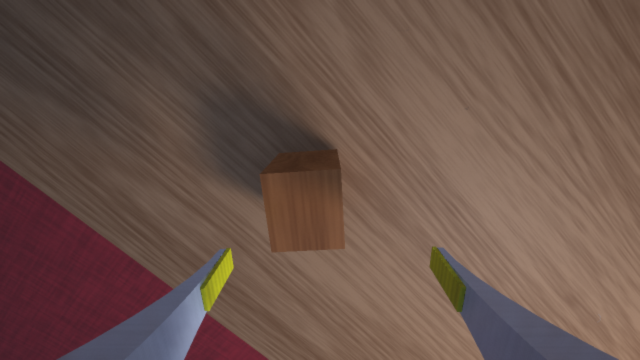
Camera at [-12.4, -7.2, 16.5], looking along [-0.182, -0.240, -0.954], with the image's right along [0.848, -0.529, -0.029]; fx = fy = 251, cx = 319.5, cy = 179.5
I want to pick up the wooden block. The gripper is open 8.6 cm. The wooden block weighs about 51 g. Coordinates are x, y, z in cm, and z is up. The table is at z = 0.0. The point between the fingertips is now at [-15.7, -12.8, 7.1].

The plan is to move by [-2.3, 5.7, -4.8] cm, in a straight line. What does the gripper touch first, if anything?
The wooden block

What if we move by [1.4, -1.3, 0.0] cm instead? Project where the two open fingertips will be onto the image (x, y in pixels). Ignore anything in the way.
[274, 265] and [472, 264]

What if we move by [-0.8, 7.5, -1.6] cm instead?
[126, 115] and [323, 110]

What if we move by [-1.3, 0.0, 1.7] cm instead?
[189, 299] and [415, 300]

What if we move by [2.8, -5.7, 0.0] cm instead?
[351, 320] and [537, 321]

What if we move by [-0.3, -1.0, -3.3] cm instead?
[260, 239] and [410, 237]

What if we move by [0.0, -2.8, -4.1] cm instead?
[283, 251] and [423, 250]
